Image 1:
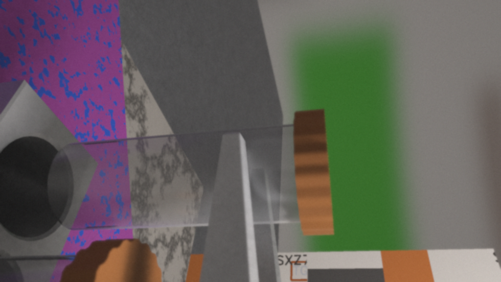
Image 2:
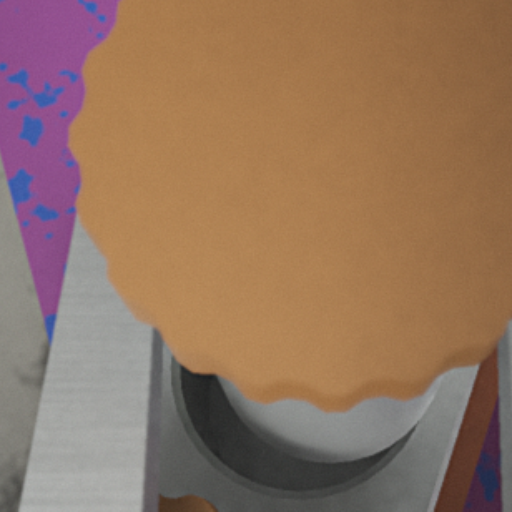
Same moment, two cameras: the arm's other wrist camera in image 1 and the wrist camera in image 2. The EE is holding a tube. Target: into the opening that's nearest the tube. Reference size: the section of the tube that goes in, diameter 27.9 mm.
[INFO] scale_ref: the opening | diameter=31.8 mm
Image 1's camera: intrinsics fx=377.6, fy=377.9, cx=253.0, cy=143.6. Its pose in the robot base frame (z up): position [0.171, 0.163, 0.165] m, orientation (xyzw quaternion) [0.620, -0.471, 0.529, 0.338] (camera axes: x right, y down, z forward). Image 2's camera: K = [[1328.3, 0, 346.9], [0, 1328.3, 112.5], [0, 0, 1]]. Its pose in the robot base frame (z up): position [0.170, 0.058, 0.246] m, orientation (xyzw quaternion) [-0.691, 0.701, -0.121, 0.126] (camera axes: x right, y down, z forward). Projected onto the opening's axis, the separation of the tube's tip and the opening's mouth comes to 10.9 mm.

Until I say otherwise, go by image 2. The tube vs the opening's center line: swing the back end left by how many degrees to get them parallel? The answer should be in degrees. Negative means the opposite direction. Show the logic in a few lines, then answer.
Tip at (330, 347)
50 mm back along its center line: (330, 244)
If it were straight, that would be at (318, 245)
The difference has a component of 12.2 px right
At about 11.4 px/mm, that's 12.2 / 11.4 = 1.1 mm
Its back end leans asin(1.1 / 50) = 1° that way, so its tip points left
=> 1
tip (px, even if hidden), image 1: (76, 186)
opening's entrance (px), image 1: (37, 185)
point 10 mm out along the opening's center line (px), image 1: (64, 184)
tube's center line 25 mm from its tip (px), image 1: (148, 181)
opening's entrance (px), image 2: (300, 364)
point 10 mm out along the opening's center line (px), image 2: (297, 351)
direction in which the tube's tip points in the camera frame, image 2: [-0.01, 0.35, 0.94]
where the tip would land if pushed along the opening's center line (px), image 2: (332, 362)
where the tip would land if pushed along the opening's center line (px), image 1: (47, 187)
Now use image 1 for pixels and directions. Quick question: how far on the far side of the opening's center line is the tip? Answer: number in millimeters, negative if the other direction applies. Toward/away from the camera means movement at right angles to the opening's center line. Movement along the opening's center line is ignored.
4.1
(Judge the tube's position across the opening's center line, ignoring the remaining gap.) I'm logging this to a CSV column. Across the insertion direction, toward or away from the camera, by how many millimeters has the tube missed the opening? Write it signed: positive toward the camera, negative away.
-4.1
